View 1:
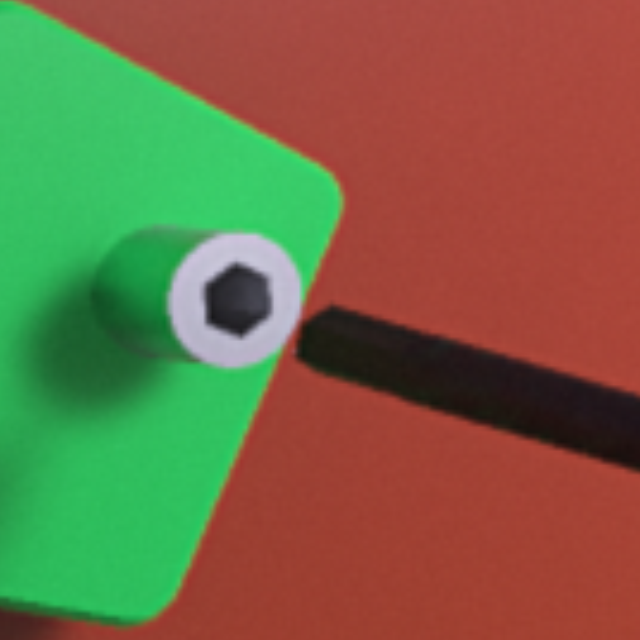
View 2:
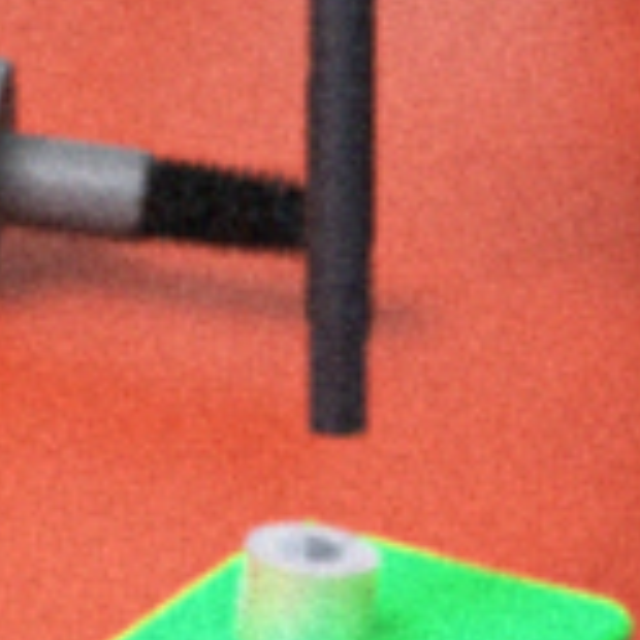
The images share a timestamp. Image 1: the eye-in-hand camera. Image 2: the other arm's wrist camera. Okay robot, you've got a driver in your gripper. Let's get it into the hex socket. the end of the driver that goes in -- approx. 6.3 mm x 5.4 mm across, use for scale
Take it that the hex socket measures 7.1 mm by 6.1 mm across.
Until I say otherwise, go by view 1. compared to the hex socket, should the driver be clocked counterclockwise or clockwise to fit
counterclockwise
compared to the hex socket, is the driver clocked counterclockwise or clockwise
clockwise
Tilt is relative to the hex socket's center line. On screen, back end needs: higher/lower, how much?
Higher, 9°
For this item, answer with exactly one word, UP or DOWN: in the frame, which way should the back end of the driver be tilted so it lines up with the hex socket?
UP
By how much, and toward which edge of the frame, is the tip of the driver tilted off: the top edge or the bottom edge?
9° toward the top edge
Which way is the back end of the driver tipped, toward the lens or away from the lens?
Away from the lens
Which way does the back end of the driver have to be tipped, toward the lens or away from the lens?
Toward the lens
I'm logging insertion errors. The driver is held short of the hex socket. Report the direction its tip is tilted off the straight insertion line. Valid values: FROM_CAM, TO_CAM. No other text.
TO_CAM
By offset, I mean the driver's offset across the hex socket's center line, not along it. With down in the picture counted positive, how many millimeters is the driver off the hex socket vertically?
2.4 mm
